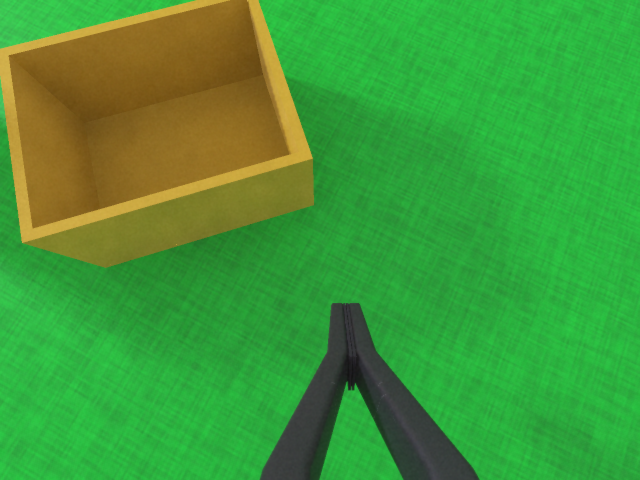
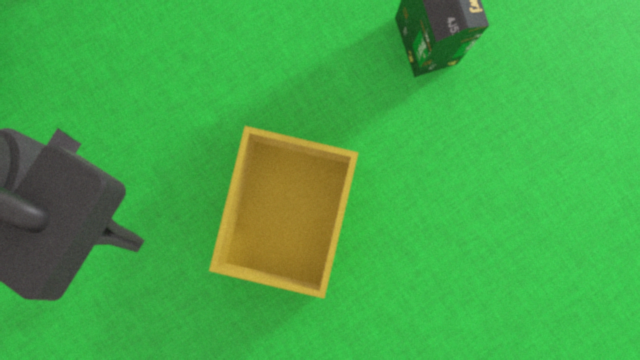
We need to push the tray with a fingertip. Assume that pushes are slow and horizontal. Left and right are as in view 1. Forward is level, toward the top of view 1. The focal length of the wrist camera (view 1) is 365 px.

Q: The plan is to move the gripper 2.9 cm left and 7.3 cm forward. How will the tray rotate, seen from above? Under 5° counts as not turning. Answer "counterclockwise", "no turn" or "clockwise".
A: counterclockwise
